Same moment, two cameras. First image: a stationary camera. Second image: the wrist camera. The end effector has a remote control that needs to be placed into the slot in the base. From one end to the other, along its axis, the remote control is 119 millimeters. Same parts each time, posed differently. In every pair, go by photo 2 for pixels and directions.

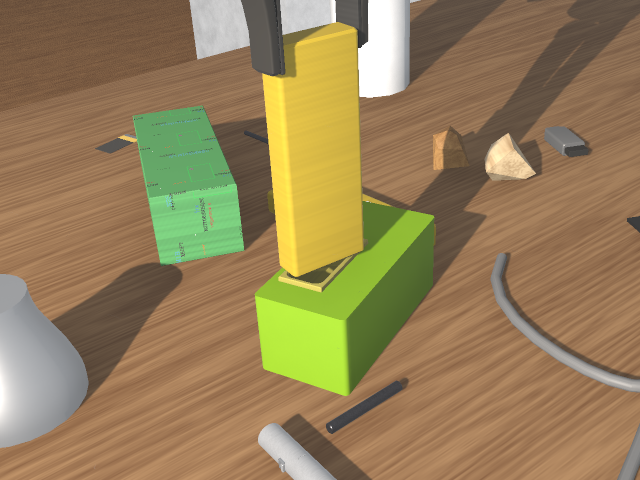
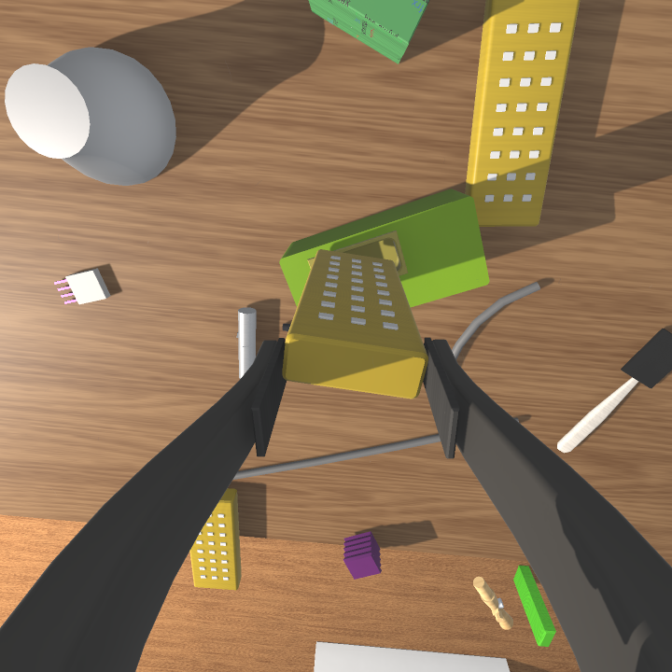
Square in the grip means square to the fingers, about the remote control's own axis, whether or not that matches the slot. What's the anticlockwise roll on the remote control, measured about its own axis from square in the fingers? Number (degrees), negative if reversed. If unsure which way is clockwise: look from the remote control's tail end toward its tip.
-10
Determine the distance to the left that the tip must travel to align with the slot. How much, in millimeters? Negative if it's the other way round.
-2.3
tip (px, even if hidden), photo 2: [353, 268]
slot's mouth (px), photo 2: [357, 266]
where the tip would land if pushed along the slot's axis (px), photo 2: [353, 268]

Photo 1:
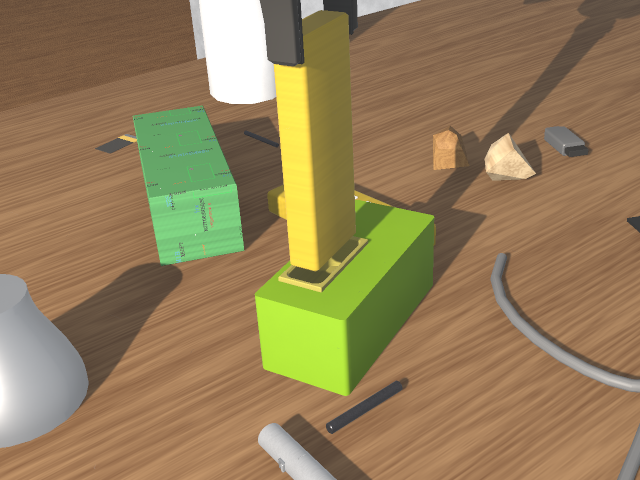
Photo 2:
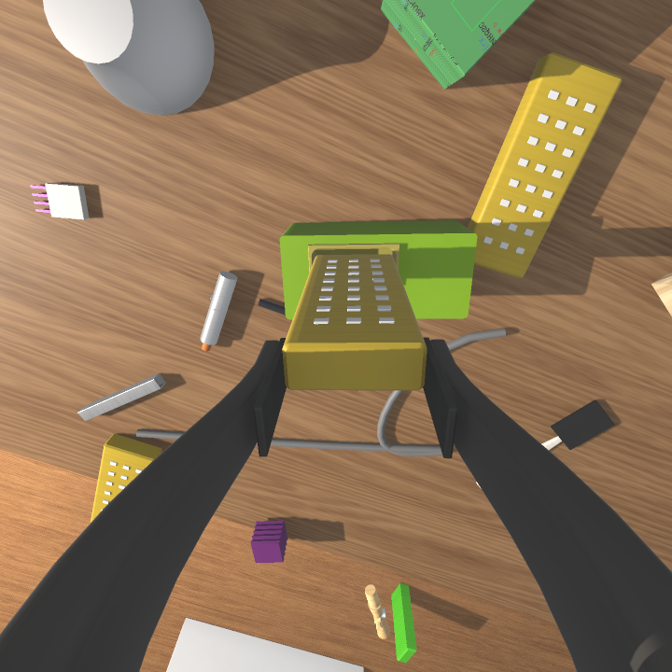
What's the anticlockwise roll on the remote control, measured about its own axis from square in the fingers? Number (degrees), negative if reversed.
0
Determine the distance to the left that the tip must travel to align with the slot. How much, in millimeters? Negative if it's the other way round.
0.0
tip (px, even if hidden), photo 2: [353, 268]
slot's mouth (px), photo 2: [353, 266]
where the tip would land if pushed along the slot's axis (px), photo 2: [353, 266]

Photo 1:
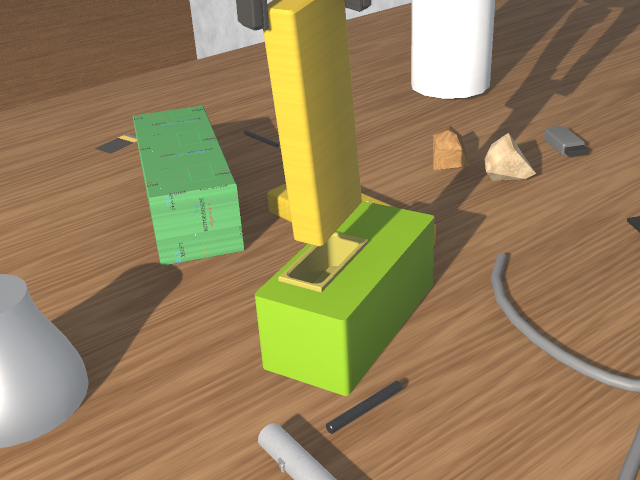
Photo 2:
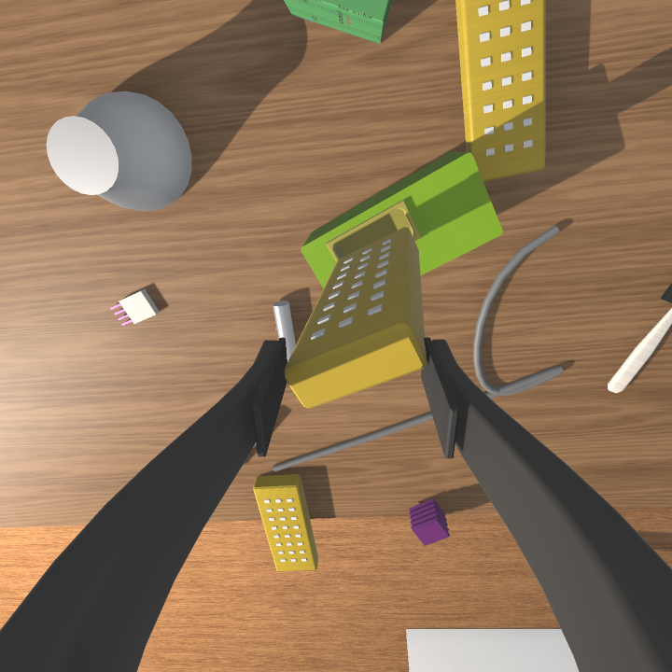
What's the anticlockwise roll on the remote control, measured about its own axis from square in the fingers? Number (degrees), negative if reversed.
27
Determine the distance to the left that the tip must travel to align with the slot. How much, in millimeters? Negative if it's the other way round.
1.8
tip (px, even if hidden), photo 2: [377, 256]
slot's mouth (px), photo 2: [373, 241]
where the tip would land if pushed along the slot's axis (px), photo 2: [376, 247]
